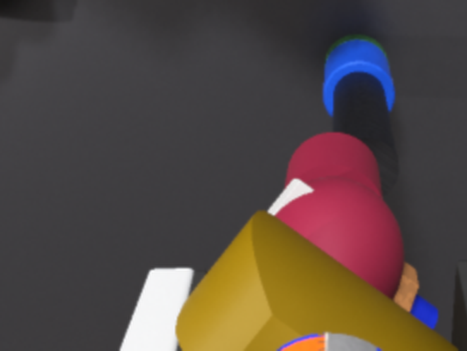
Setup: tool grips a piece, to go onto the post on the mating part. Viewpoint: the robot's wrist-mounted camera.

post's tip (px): (365, 169)
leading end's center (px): (333, 175)
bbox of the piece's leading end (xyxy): [287, 131, 379, 219]
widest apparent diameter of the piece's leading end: 92 px
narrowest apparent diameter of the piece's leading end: 87 px
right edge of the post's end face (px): (399, 168)
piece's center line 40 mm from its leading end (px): (331, 311)
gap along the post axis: 9.1 mm
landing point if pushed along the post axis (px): (333, 154)
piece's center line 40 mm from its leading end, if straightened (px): (331, 320)
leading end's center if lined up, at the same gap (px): (367, 191)

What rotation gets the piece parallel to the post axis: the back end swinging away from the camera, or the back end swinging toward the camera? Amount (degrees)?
away, 2°

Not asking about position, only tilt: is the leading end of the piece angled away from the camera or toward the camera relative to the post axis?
away

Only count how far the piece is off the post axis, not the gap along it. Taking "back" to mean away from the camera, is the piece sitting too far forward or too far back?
too far forward
